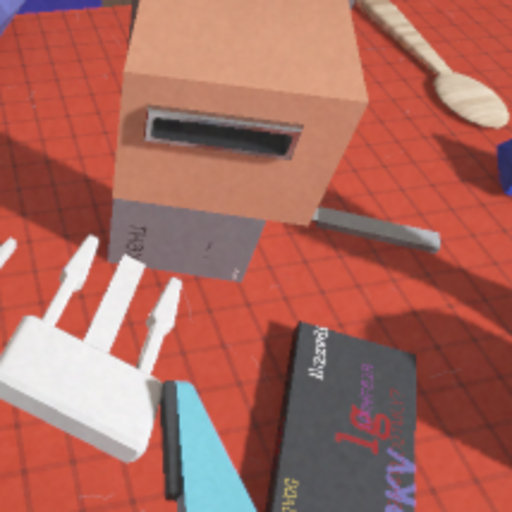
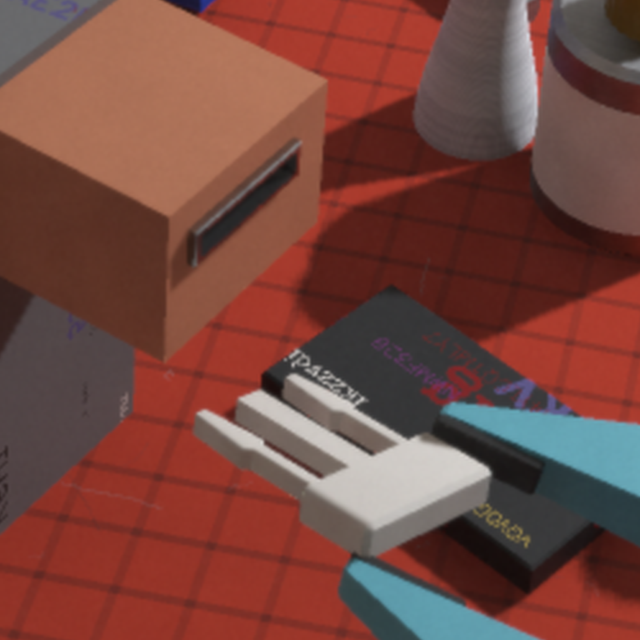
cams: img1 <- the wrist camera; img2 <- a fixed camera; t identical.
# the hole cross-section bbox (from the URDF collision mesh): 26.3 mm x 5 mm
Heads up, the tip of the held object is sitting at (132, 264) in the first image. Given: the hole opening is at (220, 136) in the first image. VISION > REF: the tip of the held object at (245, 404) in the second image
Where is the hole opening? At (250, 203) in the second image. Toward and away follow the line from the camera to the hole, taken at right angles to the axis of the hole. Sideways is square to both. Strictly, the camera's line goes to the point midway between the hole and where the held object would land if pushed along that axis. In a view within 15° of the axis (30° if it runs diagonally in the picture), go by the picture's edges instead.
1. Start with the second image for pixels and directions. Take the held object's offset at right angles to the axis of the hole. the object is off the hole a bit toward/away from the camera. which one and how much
away, 14 mm
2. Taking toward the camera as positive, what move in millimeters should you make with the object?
14 mm
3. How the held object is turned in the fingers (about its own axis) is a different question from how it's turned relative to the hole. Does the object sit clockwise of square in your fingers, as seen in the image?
Yes
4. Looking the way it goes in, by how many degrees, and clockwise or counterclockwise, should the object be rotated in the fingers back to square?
It should be rotated 17.6° counterclockwise back to square.
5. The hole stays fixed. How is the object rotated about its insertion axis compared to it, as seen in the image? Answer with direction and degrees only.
clockwise 14.7 degrees
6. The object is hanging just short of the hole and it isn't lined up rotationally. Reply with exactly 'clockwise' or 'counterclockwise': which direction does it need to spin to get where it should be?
counterclockwise
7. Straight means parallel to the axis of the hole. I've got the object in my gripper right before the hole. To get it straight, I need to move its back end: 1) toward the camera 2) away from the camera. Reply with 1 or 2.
2
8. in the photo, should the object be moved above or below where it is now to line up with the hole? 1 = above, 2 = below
1
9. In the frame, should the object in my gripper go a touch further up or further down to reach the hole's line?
up
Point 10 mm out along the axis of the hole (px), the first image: (218, 172)
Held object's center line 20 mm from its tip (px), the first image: (103, 328)
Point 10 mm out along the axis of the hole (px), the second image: (299, 228)
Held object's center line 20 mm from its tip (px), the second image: (330, 455)
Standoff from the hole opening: 10 mm
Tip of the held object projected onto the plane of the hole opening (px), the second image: (196, 378)
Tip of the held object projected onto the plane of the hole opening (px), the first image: (137, 230)
